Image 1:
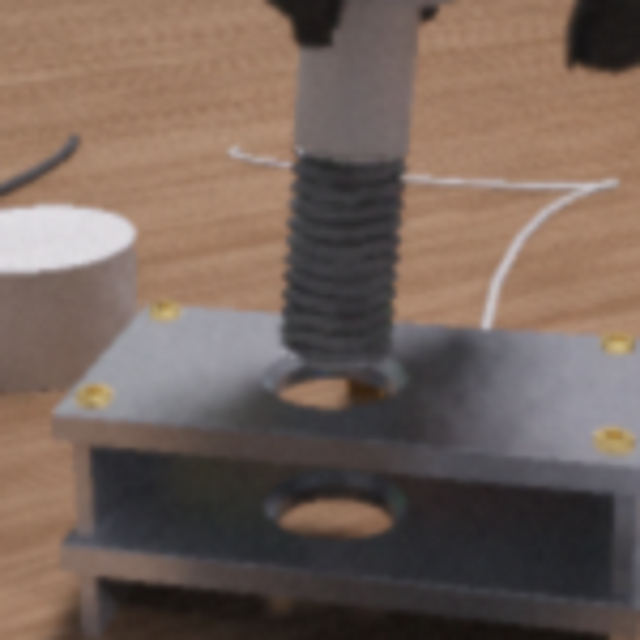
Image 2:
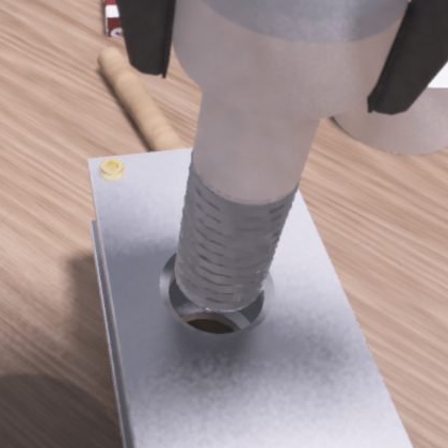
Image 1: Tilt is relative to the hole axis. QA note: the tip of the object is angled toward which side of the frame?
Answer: Left
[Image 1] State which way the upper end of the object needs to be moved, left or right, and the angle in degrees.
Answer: Left, 5 degrees
